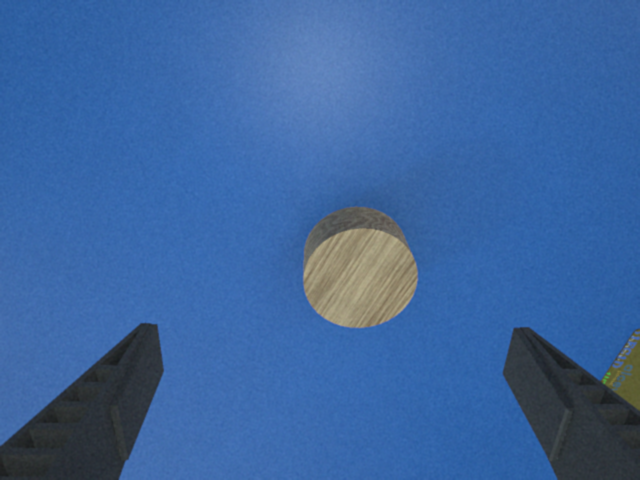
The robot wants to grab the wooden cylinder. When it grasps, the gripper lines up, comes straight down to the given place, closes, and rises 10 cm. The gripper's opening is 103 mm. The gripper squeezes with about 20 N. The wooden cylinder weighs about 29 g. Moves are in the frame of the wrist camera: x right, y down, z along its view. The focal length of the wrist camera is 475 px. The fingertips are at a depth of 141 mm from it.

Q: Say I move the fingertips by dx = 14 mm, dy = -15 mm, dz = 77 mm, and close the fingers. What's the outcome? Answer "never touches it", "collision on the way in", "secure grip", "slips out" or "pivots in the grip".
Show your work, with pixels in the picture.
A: Open fingertips: [249, 277] and [472, 280]
Their height above the table: 15 mm
Way in: clear.
The fingers overlap it by 10 mm from their tips.
Width at the pads: 49 mm
Once gripped, the pads press on it head-on.
Weight: about 29 g
Center of mass: [357, 267], 5 mm horizontally from the middle of where it's gripped
The pads can hold that.
Answer: secure grip
